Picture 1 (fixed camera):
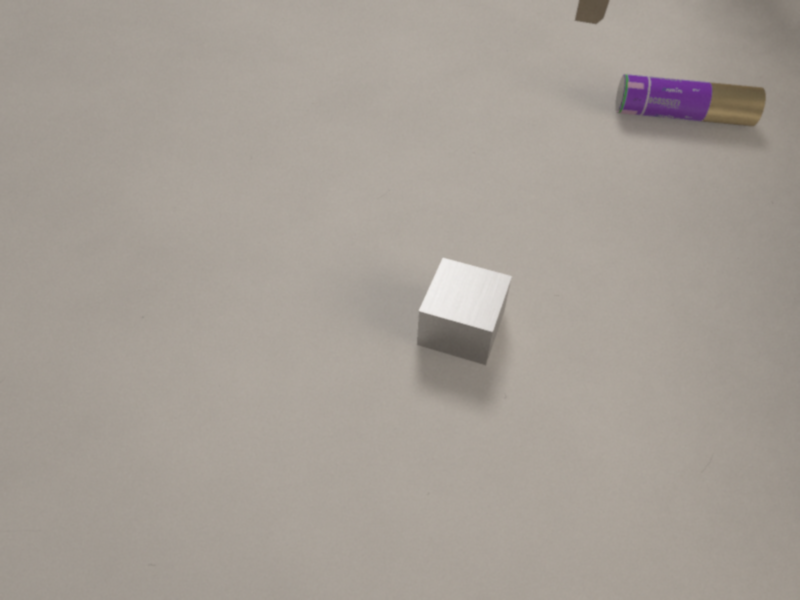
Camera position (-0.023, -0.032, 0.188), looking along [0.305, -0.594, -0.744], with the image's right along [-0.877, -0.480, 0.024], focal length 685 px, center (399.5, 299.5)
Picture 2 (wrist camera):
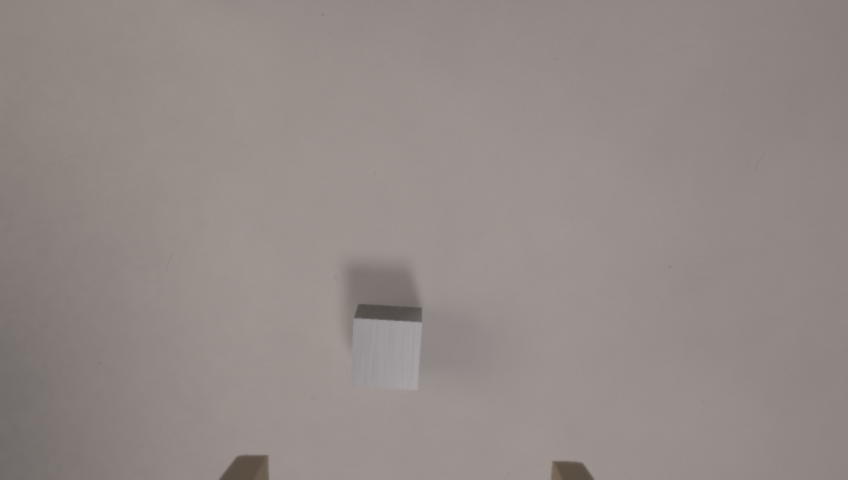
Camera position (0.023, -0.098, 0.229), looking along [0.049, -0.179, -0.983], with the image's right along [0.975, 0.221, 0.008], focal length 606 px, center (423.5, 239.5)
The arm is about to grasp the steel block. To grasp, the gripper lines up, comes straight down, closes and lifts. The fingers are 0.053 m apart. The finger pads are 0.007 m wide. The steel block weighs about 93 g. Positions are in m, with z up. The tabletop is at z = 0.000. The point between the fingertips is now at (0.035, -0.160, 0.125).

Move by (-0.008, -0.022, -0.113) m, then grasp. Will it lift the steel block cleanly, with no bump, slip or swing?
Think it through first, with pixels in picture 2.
Open fingertips: (312, 348) and (452, 351)
Their height above the table: 0.012 m
Way in: clear.
The fingers overlap it by 0.006 m from their tips.
Width at the pads: 0.024 m
Once gripped, the pads press on it head-on.
Weight: about 93 g
Center of mass: (387, 345), 0.001 m horizontally from the middle of where it's gripped
The pads can hold that.
Answer: Yes.
